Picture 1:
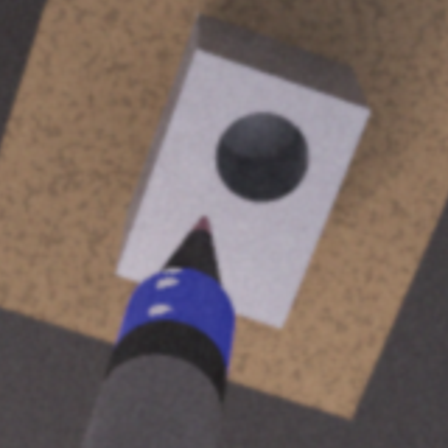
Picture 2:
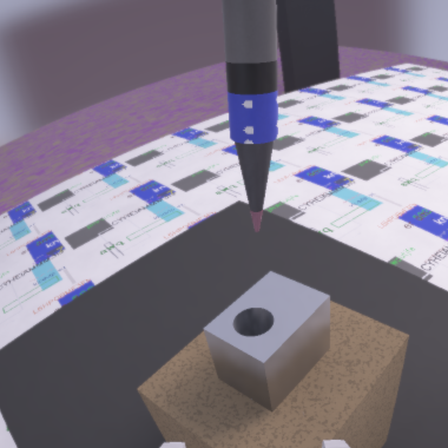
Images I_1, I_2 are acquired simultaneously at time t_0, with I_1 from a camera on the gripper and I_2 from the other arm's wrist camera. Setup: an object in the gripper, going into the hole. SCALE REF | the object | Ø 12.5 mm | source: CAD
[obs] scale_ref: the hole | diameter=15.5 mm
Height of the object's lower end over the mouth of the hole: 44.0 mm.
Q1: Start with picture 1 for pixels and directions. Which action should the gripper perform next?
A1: Tilt the object's rear end 5° right and 3° toward the camera, pivoting on its leading end. Move the object 8.9 mm right and 5.5 mm away from the camera. Then slide it straight in.
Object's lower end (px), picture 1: x=204, y=219
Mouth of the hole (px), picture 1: x=262, y=157
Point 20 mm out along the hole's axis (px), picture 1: x=266, y=197
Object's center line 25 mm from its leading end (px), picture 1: x=184, y=302
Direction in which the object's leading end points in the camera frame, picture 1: [0.08, -0.39, 0.92]
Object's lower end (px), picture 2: x=257, y=230
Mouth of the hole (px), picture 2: x=253, y=321
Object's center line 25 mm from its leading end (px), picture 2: x=254, y=150
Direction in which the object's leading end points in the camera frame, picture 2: [0.04, 0.74, 0.68]
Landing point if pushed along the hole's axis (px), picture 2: x=272, y=335
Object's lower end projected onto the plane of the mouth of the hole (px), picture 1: x=205, y=128
